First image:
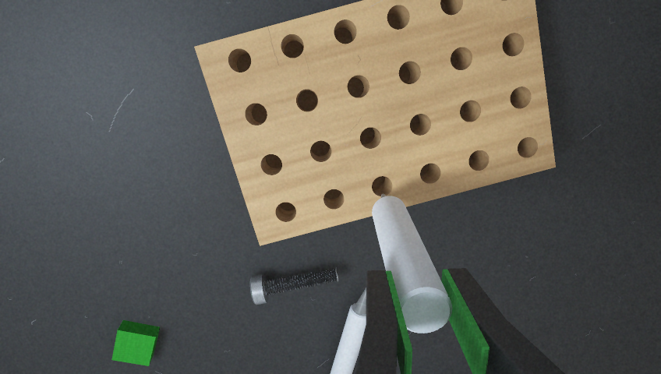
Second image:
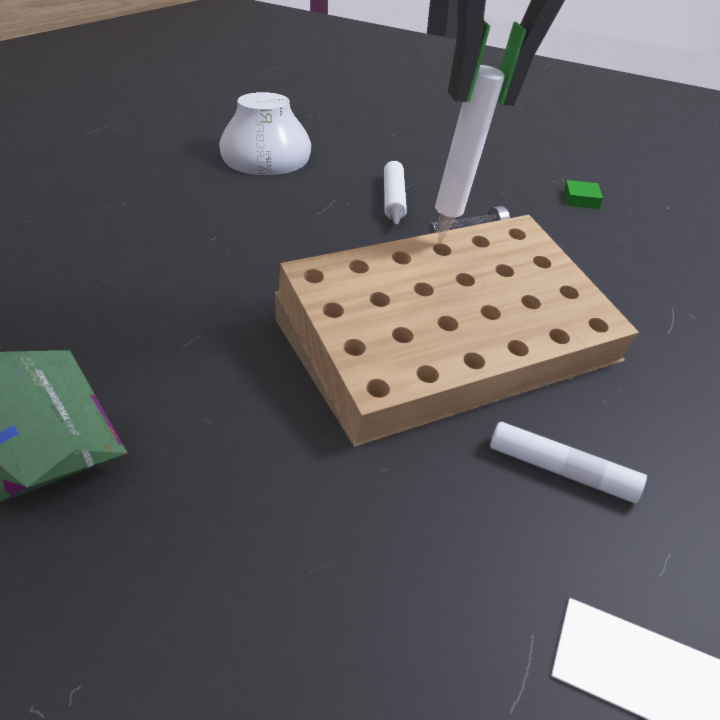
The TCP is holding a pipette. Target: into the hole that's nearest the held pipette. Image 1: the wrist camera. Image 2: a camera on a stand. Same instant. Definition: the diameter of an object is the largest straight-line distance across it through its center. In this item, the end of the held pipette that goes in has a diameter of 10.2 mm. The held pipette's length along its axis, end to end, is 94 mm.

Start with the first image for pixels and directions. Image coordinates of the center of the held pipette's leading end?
(383, 195)
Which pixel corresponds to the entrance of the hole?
(382, 186)
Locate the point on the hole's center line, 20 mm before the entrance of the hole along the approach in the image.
(389, 195)
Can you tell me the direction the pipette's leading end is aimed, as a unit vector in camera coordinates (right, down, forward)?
[0.01, -0.33, 0.94]
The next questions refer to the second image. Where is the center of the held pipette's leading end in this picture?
(439, 242)
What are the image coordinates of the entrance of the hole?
(442, 249)
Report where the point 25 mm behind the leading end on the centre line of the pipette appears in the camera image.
(451, 203)
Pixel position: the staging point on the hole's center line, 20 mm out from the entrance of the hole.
(450, 220)
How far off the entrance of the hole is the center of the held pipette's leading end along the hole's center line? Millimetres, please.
1 mm
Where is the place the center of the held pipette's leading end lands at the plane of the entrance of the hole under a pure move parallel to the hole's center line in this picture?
(439, 244)
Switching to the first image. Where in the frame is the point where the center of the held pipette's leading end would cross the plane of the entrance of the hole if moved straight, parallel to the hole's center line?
(382, 195)
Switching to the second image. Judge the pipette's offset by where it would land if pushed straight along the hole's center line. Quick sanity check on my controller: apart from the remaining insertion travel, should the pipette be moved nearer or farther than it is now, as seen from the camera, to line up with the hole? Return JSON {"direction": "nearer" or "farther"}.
{"direction": "nearer"}
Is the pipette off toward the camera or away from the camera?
away from the camera
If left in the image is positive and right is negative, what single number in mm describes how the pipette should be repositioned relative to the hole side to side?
-2 mm
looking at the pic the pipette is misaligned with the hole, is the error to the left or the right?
to the left
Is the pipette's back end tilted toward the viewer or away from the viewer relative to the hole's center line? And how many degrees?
7° away
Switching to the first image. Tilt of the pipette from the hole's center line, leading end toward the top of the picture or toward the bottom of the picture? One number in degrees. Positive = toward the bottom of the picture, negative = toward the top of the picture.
-6
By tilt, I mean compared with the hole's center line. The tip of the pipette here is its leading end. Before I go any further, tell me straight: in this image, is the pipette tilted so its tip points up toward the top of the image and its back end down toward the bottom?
Yes
